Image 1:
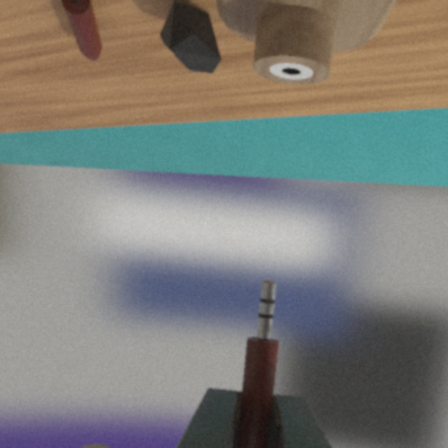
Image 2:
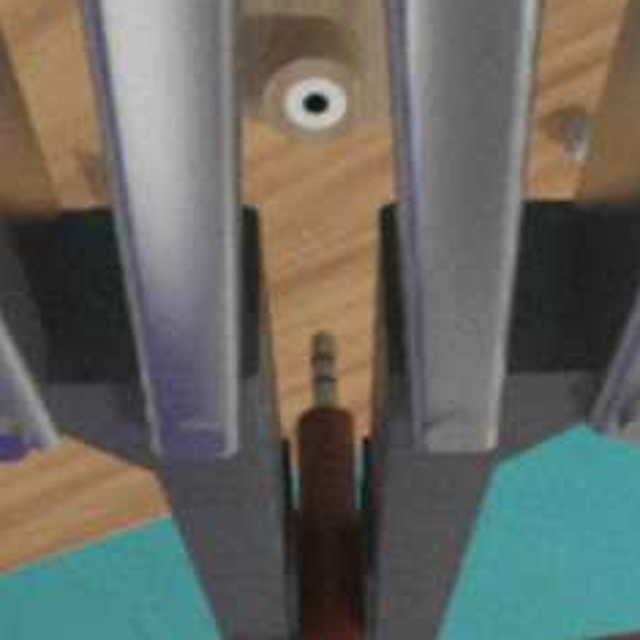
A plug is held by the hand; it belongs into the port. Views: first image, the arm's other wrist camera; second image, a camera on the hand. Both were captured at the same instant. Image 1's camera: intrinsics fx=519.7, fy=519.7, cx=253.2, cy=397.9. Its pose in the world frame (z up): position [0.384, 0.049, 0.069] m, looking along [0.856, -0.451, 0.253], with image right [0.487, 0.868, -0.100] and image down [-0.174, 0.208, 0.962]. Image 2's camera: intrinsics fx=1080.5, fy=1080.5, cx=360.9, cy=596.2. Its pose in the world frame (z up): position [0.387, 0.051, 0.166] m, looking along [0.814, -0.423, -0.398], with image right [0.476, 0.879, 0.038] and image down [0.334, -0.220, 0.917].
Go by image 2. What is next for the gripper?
It's lined up and straight, so slide it straight in.
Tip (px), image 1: (269, 280)
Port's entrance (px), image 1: (291, 71)
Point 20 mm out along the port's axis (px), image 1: (280, 171)
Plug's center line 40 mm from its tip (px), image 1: (252, 441)
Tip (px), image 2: (322, 336)
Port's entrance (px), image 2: (315, 103)
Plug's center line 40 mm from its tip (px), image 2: (330, 601)
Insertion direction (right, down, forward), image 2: [-0.04, -0.92, 0.40]
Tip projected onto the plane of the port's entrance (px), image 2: (316, 103)
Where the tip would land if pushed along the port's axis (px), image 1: (291, 71)

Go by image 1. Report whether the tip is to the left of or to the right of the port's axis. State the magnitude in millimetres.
0 mm
